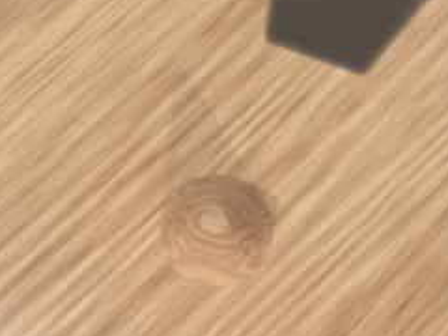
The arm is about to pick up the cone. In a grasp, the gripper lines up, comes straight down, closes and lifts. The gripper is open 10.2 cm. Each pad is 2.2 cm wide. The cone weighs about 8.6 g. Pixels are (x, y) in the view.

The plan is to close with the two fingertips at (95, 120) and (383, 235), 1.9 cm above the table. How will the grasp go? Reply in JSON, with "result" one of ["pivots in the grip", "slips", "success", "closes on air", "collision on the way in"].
{"result": "slips"}
